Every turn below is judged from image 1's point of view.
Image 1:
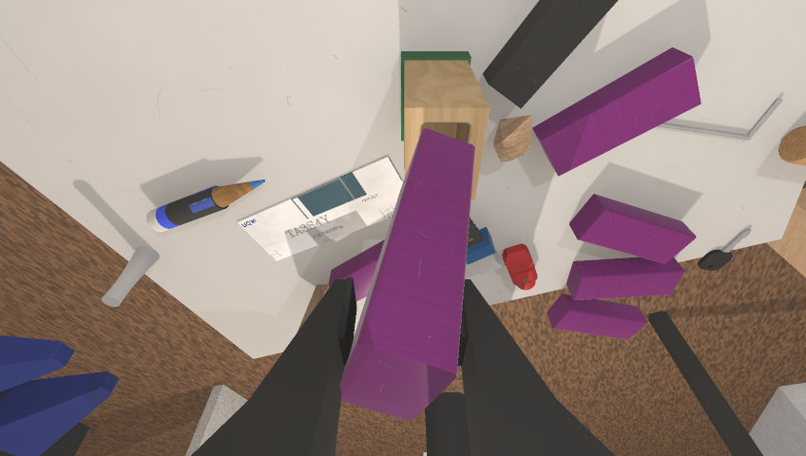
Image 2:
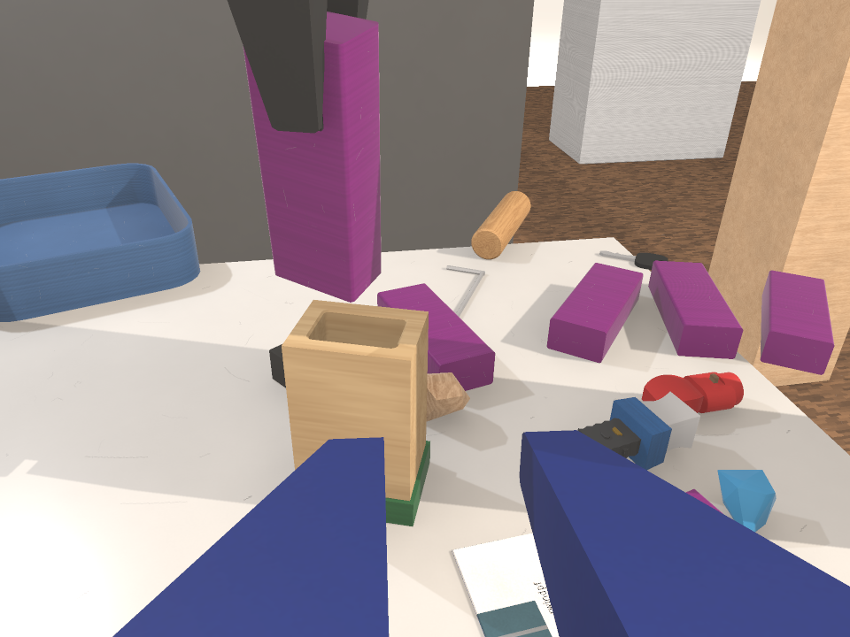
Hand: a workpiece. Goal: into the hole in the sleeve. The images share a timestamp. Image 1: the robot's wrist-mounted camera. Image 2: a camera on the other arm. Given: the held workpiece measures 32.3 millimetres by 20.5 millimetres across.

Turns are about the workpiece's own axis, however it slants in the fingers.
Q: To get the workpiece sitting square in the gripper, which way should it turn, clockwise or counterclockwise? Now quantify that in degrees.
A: 16 deg counterclockwise
